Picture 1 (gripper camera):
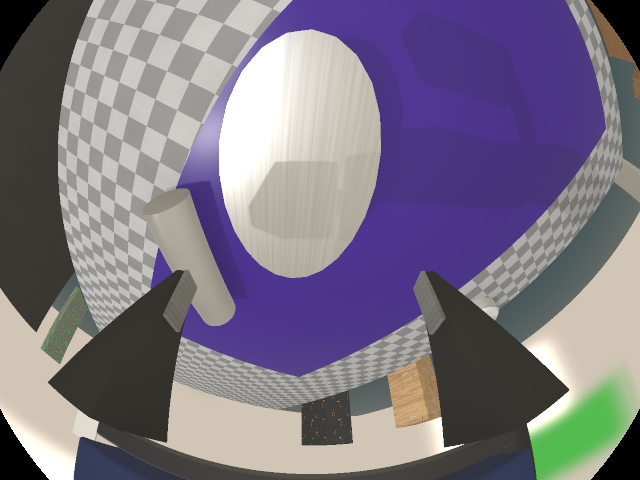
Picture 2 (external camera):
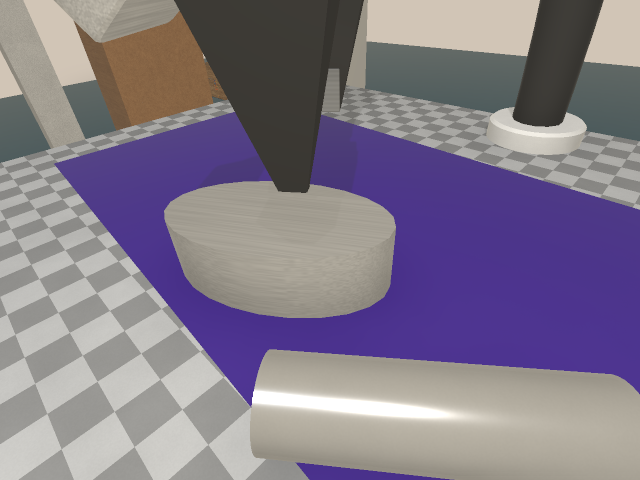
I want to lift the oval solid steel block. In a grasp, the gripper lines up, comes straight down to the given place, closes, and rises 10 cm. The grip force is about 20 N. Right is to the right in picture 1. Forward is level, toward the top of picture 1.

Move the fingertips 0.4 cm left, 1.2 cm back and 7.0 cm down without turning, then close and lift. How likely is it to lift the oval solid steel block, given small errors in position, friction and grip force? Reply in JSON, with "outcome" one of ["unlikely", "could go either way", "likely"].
{"outcome": "unlikely"}

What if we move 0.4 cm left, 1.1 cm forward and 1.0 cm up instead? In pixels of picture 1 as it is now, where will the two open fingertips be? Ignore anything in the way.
(166, 275) and (423, 278)

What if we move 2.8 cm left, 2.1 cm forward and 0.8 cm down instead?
(136, 229) and (352, 227)

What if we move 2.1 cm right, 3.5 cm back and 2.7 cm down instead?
(262, 286) and (416, 284)

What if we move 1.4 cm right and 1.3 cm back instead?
(230, 299) and (433, 296)
